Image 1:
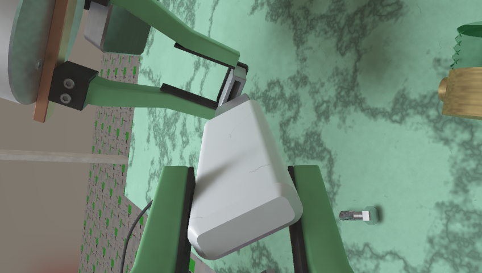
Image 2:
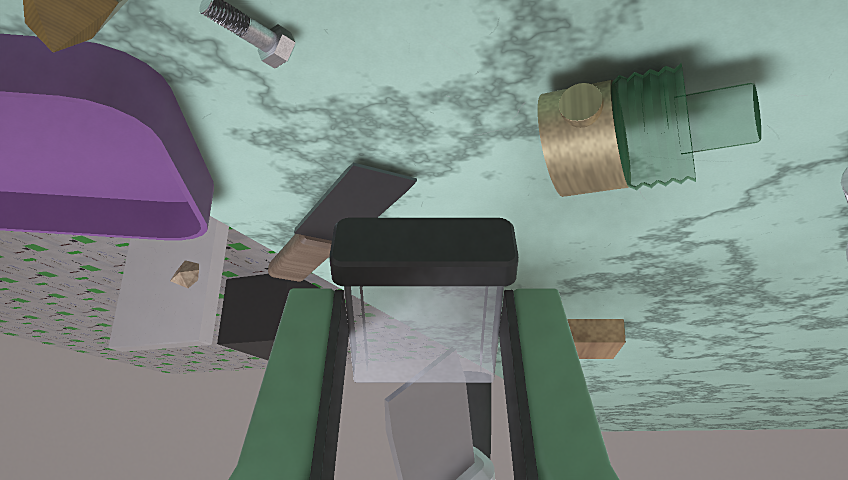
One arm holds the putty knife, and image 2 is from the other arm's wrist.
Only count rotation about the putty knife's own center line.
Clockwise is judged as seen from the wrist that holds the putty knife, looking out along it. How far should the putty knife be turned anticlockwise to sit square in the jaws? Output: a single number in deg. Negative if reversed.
-27

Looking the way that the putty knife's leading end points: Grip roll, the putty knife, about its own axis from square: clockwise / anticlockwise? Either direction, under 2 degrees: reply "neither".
Anticlockwise

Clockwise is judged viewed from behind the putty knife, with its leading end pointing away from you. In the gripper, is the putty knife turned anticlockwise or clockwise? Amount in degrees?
Anticlockwise, 27 degrees

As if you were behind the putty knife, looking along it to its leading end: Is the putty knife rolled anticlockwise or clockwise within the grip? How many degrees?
Anticlockwise, 27 degrees
